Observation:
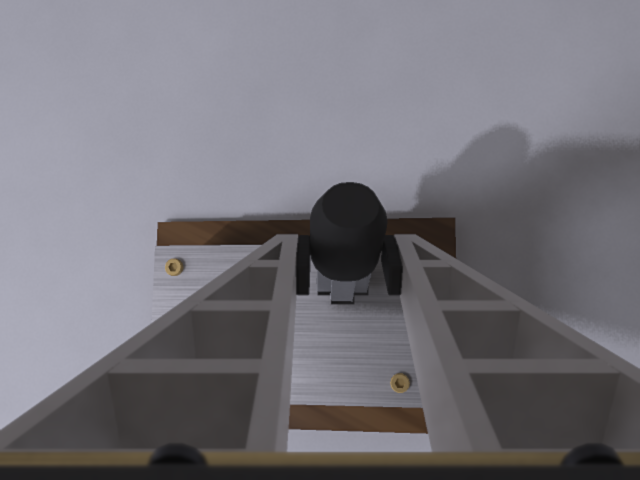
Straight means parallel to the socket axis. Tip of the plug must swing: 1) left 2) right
2
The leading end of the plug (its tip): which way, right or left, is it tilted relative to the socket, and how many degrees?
Left, 8°
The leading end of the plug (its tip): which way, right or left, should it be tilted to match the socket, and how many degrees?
Right, 8°
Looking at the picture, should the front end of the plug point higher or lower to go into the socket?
higher
